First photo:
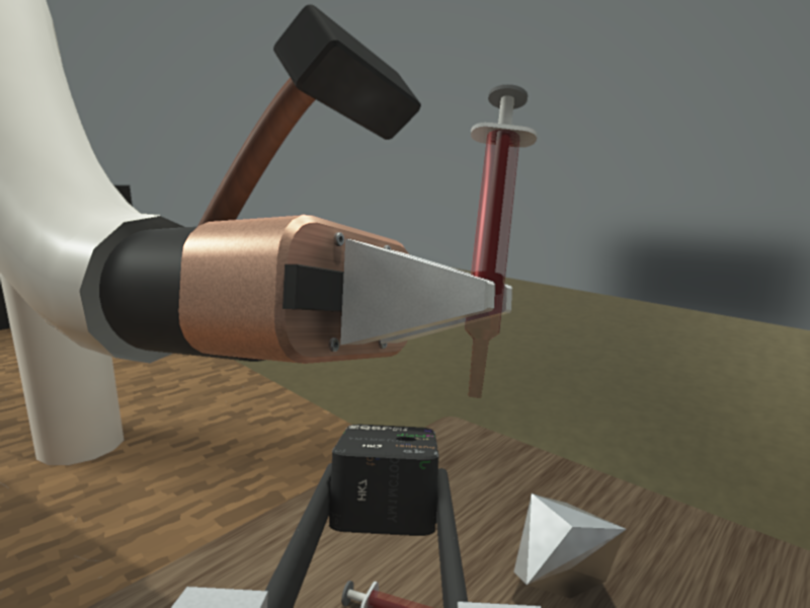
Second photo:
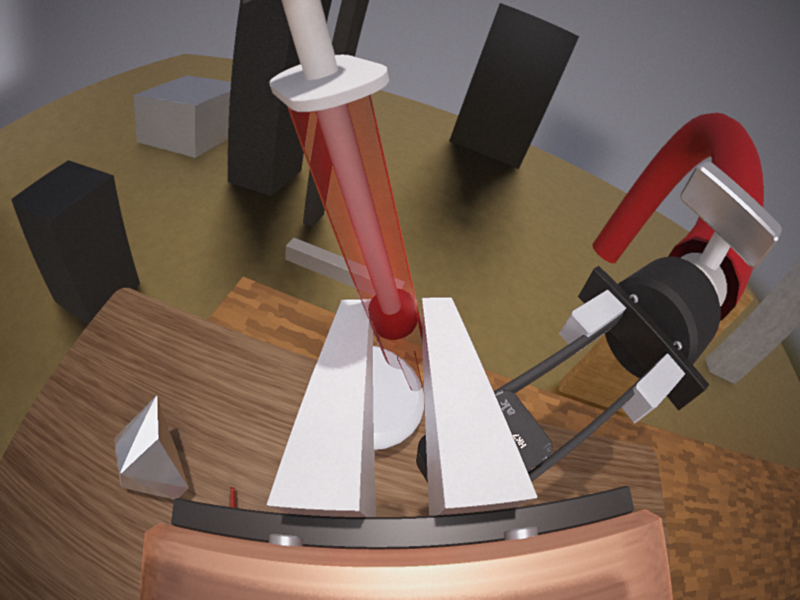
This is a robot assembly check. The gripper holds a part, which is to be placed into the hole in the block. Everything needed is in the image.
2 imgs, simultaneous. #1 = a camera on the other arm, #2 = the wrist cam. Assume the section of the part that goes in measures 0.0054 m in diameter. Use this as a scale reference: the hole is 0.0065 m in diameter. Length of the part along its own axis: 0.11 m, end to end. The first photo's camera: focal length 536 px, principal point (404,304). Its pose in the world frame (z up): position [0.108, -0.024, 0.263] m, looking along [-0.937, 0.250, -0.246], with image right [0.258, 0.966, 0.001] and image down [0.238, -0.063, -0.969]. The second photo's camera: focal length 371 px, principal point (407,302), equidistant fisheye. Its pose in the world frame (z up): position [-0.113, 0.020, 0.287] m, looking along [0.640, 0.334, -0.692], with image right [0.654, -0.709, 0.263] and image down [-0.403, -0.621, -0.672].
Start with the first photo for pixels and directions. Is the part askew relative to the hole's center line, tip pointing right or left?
Left

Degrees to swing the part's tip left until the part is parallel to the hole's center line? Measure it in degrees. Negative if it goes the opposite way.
-4.5

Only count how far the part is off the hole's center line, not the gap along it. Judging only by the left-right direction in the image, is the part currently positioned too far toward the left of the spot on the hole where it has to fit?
No

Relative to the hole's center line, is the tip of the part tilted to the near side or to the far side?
Near side

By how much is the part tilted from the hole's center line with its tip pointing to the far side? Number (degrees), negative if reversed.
-8.2

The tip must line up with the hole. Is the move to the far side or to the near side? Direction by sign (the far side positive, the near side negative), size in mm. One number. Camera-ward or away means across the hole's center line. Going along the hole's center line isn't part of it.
-13

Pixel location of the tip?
(474,397)

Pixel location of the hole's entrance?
(406,439)

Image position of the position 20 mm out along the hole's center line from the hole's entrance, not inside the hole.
(408,374)

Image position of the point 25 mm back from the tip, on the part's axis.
(482,324)

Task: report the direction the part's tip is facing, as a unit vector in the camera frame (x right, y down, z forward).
[-0.13, 0.98, -0.16]

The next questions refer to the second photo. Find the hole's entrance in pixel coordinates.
(477,434)

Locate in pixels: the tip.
(415,385)

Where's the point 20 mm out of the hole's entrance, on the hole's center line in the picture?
(489,414)

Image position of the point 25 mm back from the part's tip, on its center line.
(403,345)

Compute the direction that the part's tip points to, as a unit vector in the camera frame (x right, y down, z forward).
[0.15, 0.61, 0.78]

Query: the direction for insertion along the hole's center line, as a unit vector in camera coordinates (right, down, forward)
[-0.01, 0.61, 0.79]

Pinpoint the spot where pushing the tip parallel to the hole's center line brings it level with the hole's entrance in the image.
(414,400)

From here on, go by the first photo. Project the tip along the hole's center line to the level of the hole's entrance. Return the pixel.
(473,434)
